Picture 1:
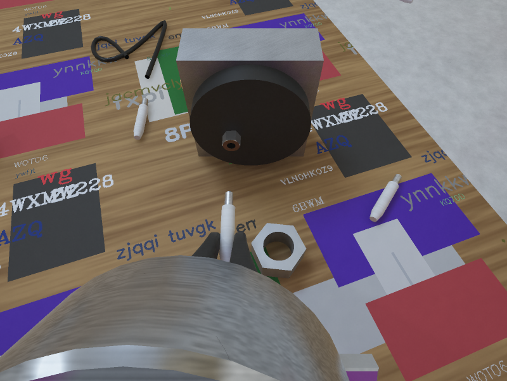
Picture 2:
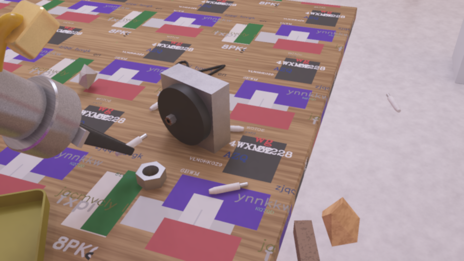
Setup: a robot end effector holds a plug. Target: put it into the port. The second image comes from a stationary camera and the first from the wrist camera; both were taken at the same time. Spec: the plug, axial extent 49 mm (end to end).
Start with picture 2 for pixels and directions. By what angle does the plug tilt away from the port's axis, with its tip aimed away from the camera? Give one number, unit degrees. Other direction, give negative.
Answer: 0.0
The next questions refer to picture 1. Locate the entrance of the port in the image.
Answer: (231, 145)
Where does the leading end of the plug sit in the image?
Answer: (229, 192)
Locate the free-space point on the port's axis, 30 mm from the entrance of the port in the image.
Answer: (229, 180)
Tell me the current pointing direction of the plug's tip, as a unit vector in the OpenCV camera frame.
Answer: [-0.01, -0.85, 0.53]
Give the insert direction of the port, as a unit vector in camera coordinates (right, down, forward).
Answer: [0.00, -0.85, 0.53]
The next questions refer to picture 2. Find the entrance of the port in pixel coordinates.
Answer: (168, 121)
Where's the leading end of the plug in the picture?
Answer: (146, 135)
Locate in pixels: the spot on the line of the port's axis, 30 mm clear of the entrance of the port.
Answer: (151, 131)
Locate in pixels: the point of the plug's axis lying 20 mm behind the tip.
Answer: (134, 142)
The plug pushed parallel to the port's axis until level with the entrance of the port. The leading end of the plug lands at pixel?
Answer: (168, 121)
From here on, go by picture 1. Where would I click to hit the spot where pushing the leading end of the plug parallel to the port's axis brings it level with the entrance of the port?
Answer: (231, 145)
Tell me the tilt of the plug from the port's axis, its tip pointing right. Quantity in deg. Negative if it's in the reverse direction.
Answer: -0.3
